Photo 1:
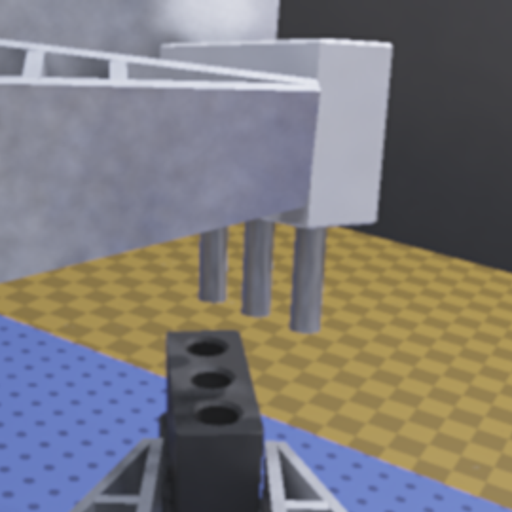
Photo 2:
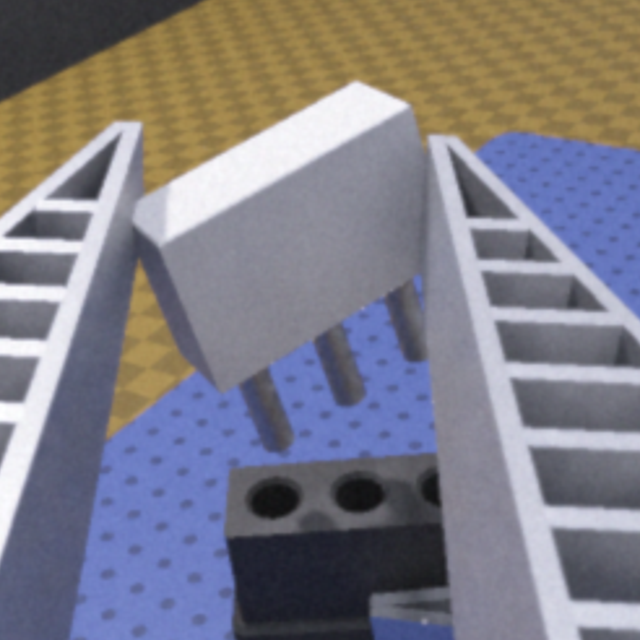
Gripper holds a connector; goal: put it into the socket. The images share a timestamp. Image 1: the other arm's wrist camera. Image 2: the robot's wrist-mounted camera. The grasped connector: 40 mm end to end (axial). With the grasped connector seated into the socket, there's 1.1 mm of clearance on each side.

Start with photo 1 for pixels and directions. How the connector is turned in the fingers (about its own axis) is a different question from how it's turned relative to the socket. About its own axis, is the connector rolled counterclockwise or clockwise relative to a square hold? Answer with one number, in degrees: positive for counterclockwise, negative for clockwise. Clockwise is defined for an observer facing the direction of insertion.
31

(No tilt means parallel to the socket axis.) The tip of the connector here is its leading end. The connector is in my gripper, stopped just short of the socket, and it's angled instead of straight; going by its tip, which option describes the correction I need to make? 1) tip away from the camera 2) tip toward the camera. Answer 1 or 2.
1

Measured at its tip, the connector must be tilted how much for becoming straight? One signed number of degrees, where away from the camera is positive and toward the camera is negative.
+10°

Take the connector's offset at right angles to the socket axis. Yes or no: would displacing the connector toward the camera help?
Yes

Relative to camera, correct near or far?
Near

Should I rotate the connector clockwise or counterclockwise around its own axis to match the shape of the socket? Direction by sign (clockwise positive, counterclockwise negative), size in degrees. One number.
31

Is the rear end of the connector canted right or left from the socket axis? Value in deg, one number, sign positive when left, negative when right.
1
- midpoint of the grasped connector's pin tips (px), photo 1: (255, 313)
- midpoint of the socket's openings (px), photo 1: (211, 377)
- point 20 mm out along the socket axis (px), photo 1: (214, 263)
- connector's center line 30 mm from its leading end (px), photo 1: (264, 115)
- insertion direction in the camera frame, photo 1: [-0.03, 0.83, 0.55]
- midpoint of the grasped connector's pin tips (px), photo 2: (350, 395)
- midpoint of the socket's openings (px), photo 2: (359, 491)
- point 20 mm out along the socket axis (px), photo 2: (345, 379)
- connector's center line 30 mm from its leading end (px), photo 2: (286, 220)
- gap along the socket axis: 11.4 mm
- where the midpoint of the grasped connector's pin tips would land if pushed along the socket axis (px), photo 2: (358, 457)
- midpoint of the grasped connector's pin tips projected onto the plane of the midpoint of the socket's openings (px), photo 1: (251, 376)
